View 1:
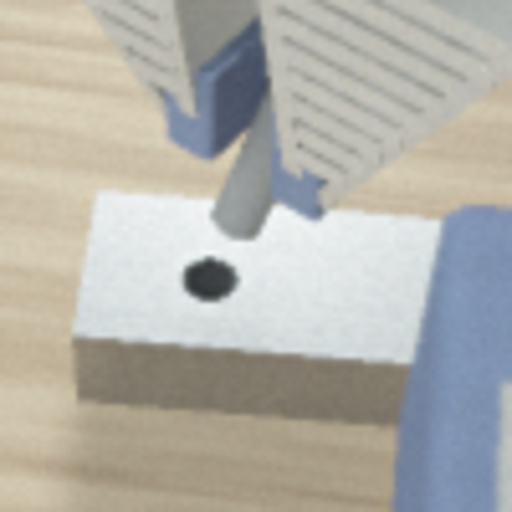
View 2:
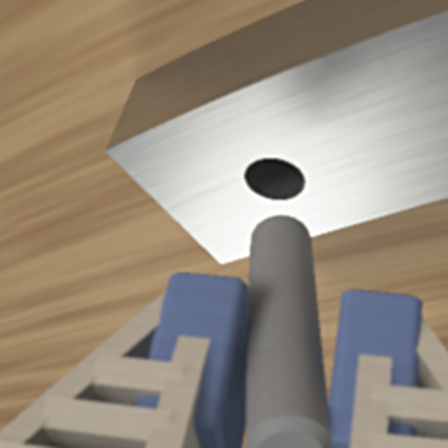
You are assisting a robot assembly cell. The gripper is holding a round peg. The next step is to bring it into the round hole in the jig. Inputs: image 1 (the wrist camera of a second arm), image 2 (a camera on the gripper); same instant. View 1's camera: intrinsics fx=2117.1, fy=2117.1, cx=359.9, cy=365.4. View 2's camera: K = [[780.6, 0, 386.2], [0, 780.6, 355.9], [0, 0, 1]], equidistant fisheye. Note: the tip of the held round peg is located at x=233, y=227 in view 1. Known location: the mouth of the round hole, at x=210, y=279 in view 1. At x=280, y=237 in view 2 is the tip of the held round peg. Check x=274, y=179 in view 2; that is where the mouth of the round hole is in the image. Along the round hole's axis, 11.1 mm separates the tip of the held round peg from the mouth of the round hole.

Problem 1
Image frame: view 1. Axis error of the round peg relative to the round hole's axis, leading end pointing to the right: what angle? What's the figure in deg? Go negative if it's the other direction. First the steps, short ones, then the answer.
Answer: Leading end at x=233, y=227
10 mm back along its center line: x=259, y=172
If it were straight, that would be at x=234, y=177
The difference has a component of 25.0 px to the right
At about 7.49 px/mm, that's 25.0 / 7.49 = 3.3 mm
Its rear end leans asin(3.3 / 10) = 19° that way, so its leading end points to the left
=> -19
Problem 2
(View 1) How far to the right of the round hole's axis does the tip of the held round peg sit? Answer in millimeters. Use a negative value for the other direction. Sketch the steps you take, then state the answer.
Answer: Leading end at x=233, y=227, round hole at x=210, y=279
Gap along the axis ≈ 11.1 mm
Pushed straight in, it lands at x=232, y=280
Its miss has a component of 21.8 px to the right
Scale that way ≈ 7.1 px/mm
Offset = 21.8 / 7.1 = 3.1 mm
=> 3.1
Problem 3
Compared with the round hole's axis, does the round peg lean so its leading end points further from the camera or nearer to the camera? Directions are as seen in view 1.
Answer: nearer
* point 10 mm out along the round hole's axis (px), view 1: x=210, y=232
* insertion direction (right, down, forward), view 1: [-0.06, 0.61, 0.79]
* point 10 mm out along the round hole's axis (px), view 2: x=262, y=237
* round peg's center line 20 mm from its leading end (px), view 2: x=284, y=339
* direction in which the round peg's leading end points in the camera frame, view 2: [-0.13, -0.63, 0.76]
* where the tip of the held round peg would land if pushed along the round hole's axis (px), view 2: x=293, y=172
